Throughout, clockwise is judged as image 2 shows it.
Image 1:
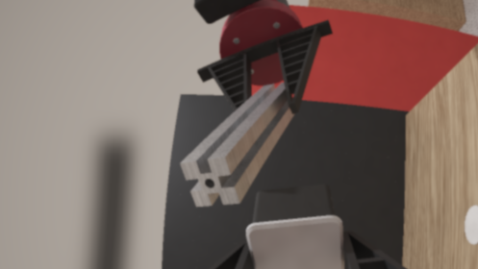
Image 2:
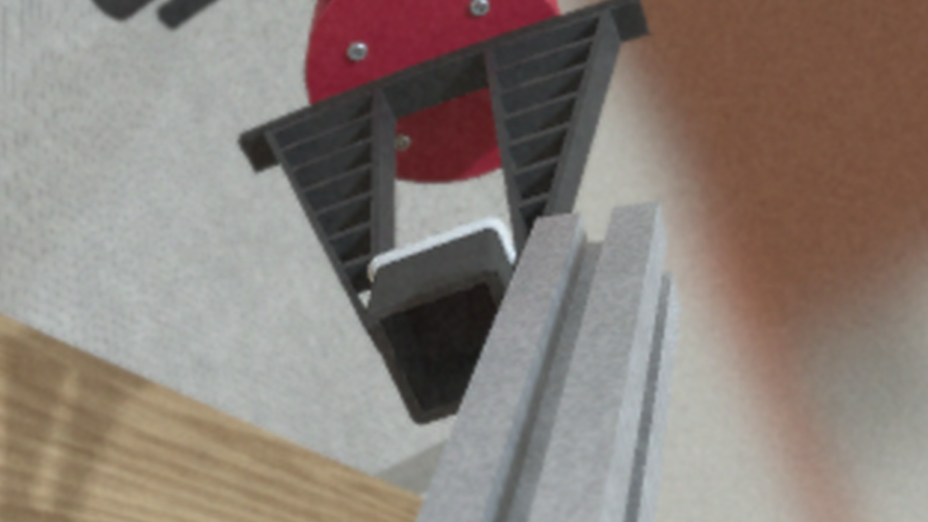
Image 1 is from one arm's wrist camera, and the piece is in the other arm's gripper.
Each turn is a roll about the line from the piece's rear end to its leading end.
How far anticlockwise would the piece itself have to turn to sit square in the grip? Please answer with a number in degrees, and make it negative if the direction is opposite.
-9

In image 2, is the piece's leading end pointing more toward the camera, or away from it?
away

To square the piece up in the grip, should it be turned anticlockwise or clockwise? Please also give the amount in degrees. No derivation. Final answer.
clockwise, 9 deg
